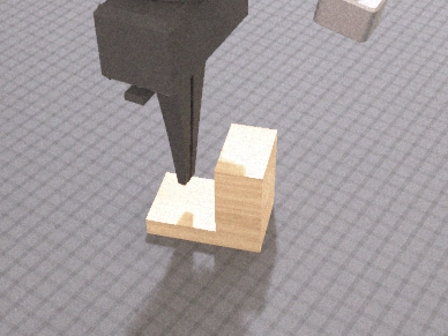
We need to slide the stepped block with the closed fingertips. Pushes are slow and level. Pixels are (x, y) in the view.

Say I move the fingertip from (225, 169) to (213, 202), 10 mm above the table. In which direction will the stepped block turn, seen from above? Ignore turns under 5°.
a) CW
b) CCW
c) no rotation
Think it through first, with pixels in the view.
In the view, it goes mostly down.
The center of mass is at (232, 193). Projected to the push's height, it's at (232, 211).
The push's line passes left of the center of mass.
Pushing down, left of the center of mass, turns it counterclockwise.
Answer: b
